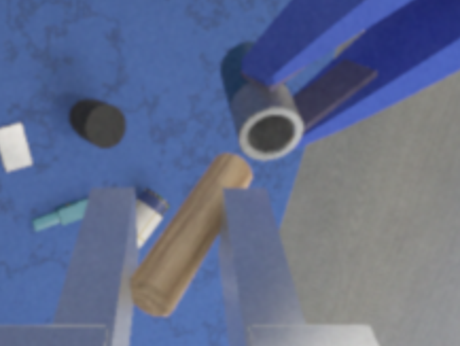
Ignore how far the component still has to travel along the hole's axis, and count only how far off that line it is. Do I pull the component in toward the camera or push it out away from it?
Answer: Pull it in toward the camera, 3.5 mm.

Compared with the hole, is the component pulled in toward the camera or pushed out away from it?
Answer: Pushed out

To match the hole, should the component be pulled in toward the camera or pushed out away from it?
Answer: Pulled in

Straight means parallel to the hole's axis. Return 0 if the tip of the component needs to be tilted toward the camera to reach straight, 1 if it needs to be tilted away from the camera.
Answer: 0

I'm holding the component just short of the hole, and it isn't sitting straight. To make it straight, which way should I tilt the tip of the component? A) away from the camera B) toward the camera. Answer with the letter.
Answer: B

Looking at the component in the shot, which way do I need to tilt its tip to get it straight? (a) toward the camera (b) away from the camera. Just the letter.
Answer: a

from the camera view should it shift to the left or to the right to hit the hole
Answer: to the right

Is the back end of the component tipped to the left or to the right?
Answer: left
